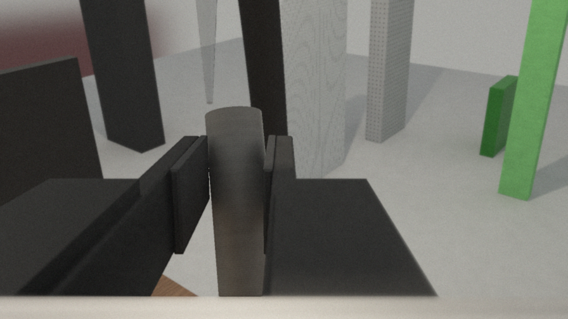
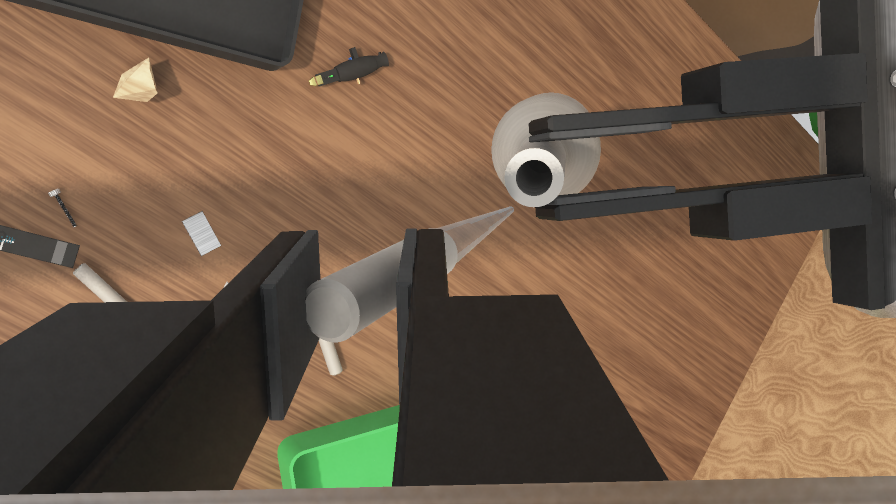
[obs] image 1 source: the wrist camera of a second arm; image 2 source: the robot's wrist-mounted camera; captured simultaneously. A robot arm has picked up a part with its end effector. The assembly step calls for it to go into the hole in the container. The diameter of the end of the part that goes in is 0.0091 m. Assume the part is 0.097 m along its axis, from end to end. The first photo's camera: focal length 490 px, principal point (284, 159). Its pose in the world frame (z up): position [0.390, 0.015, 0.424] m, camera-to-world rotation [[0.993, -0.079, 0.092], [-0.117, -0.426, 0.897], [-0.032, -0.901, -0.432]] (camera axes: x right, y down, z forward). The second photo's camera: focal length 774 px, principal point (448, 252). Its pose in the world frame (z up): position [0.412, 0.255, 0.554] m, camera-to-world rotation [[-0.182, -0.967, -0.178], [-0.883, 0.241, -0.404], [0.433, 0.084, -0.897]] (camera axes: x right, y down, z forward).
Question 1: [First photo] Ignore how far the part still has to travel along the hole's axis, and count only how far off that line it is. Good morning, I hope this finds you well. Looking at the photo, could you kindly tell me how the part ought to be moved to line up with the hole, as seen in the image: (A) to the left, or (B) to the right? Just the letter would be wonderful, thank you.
B

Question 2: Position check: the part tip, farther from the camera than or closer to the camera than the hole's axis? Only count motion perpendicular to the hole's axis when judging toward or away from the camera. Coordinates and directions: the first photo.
Farther

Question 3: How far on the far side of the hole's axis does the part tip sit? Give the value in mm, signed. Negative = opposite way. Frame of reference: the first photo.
7.2

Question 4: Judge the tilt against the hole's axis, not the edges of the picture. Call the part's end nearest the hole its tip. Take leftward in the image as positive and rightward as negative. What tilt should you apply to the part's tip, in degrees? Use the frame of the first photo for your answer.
-2°

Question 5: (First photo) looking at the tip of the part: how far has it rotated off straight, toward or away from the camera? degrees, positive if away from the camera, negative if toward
-12°

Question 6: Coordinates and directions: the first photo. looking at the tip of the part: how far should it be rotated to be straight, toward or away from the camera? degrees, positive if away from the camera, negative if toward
+12°

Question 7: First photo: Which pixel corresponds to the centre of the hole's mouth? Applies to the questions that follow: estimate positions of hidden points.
(233, 114)

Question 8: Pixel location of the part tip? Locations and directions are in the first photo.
(209, 102)

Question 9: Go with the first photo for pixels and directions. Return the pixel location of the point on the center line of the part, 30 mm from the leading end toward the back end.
(207, 19)

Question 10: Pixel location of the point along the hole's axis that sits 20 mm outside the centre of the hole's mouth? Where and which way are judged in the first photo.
(227, 47)

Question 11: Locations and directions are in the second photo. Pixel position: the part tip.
(510, 209)

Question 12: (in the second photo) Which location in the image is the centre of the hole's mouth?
(534, 178)

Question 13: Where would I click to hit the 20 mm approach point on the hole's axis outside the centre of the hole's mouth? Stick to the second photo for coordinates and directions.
(529, 188)

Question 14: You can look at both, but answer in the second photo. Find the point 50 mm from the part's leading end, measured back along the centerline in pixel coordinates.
(441, 248)

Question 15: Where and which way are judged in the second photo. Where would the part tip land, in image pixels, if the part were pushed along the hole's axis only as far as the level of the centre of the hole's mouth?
(512, 206)

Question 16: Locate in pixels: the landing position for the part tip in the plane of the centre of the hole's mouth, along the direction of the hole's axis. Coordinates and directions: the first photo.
(211, 122)
